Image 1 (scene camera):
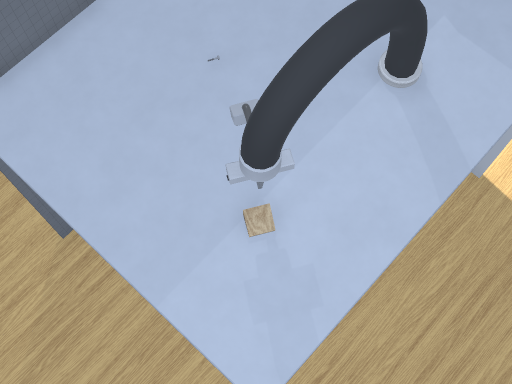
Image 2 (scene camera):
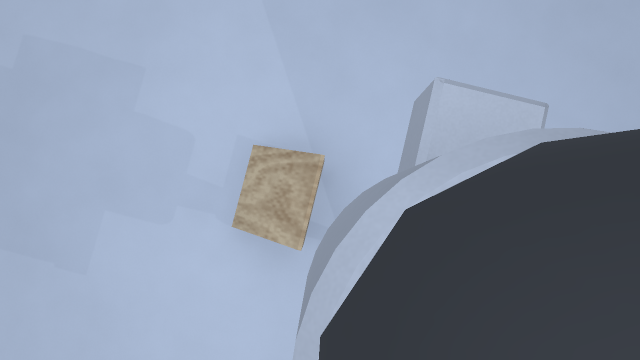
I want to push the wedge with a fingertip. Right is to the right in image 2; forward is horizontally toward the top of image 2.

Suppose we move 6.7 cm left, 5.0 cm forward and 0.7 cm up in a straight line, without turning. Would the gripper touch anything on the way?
Yes.
